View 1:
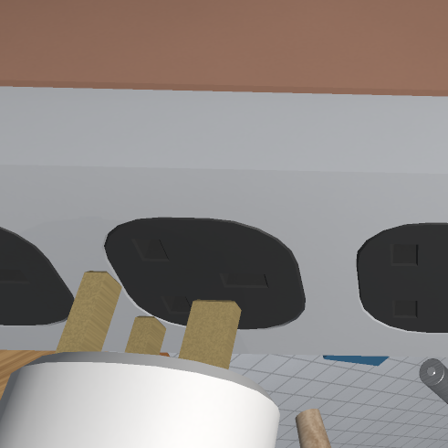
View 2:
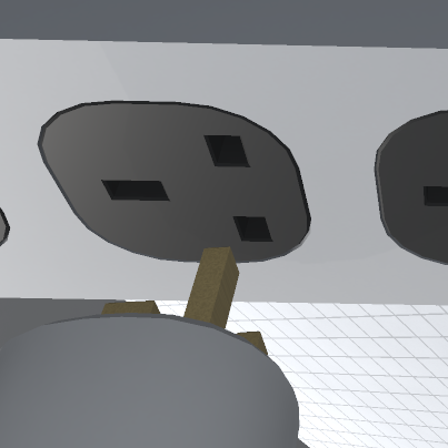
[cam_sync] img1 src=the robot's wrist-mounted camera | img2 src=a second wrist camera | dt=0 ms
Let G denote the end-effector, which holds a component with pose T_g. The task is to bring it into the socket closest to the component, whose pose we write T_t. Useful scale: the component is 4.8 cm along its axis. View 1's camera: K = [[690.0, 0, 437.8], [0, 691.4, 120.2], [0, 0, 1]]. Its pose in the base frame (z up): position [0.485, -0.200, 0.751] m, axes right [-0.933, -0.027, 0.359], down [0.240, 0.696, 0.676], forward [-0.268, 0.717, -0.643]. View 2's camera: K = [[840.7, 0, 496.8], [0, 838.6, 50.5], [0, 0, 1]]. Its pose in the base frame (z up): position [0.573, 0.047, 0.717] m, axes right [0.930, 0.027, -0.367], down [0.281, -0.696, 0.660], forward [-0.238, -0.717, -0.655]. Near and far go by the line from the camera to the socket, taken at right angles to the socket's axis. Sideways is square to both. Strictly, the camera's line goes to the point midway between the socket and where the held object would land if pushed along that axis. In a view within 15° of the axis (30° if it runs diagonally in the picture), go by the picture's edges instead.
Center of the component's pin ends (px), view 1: [178, 301]
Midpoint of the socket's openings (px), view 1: [209, 280]
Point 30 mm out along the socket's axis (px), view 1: [170, 423]
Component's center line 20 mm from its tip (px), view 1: [148, 414]
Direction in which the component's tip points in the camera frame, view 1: [0.05, -0.81, 0.58]
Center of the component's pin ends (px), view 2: [180, 304]
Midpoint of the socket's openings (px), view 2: [182, 191]
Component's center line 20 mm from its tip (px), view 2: [144, 421]
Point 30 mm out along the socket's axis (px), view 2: [124, 372]
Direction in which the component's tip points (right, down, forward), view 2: [-0.04, -0.60, 0.80]
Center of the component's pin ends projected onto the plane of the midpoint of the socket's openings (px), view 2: [200, 236]
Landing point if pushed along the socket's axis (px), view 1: [196, 244]
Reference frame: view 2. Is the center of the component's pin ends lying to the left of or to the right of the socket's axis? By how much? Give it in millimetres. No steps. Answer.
Right, 4.8 mm
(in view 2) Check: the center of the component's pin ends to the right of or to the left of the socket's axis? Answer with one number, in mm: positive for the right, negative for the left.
+4.8
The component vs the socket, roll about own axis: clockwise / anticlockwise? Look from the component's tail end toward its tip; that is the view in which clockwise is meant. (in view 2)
Anticlockwise
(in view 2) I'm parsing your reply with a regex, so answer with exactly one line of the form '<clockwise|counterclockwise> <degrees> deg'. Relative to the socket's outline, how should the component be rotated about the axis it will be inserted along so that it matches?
clockwise 4 deg
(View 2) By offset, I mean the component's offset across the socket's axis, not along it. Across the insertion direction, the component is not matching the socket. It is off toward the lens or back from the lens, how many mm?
Back from the lens, 12.7 mm.
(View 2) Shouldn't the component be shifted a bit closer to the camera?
Yes
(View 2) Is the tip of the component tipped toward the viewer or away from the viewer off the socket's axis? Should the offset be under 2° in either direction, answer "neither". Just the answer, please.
Away
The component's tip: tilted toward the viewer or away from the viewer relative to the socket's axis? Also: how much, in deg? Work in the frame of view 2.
Away, 9°
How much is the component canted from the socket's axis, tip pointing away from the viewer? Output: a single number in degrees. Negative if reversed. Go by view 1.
-9
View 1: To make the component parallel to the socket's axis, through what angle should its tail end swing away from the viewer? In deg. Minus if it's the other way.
-9
